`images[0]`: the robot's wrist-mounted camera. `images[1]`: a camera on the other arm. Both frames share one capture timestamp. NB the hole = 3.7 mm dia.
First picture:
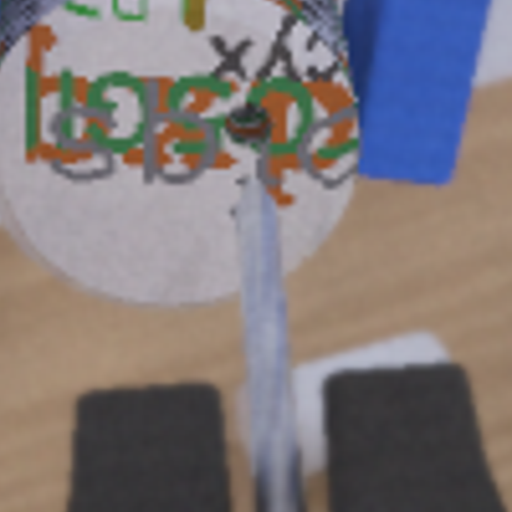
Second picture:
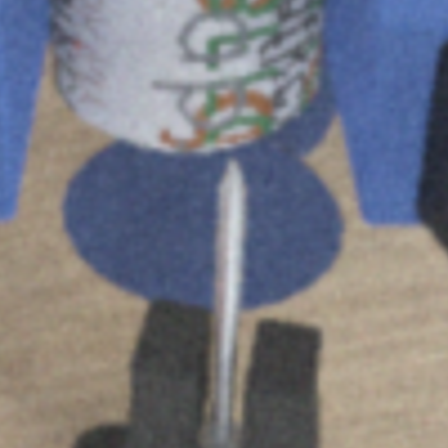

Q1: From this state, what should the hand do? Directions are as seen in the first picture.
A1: It's lined up and straight, so push it straight in.
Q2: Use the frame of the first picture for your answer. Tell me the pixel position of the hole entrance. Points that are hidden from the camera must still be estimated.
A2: [248, 124]
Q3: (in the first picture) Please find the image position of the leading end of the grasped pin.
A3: [253, 178]
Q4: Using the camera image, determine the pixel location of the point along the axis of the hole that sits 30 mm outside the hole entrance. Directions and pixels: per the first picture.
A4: [266, 345]
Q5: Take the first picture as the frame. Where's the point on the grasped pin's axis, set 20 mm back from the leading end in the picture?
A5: [266, 331]
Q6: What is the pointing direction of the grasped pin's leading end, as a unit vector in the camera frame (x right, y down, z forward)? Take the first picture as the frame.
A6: [-0.04, -0.44, 0.90]
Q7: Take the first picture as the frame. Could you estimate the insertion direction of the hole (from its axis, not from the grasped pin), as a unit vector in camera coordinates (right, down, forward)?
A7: [-0.04, -0.44, 0.90]
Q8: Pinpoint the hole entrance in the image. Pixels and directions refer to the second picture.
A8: [236, 98]
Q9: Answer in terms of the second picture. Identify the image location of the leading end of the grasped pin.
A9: [233, 159]
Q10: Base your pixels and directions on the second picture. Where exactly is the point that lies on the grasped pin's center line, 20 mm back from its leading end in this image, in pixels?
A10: [228, 290]
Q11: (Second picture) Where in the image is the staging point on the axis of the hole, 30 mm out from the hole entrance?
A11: [226, 299]
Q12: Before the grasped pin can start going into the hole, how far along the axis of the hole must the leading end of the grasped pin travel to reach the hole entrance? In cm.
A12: 0.84 cm
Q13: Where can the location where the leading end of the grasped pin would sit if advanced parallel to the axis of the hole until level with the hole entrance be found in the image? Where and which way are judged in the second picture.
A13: [236, 98]
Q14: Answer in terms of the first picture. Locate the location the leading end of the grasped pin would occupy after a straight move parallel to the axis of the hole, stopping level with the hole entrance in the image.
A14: [249, 124]
